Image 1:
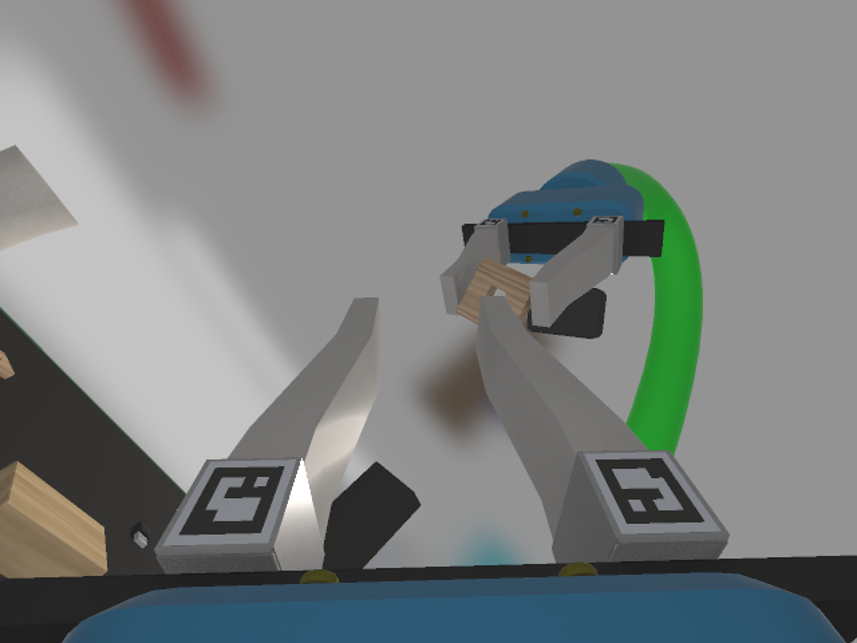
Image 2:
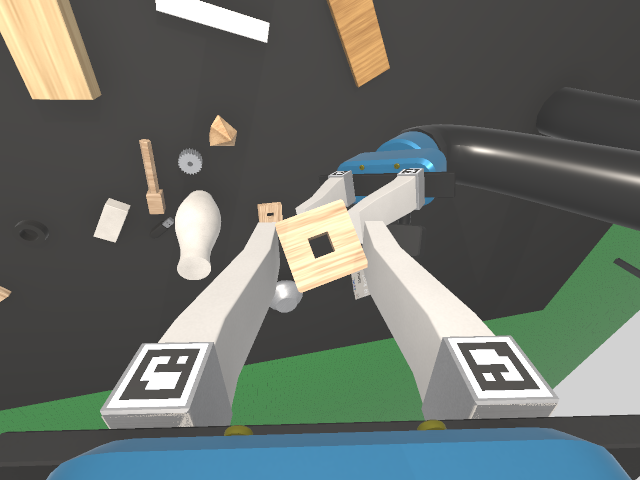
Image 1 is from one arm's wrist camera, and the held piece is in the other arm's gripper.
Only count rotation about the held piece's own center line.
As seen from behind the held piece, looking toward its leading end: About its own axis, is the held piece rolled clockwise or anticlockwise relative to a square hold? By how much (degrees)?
20 deg anticlockwise

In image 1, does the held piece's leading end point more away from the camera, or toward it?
Toward

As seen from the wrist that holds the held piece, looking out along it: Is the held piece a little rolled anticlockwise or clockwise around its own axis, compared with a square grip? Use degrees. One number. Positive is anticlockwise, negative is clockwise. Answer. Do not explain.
20
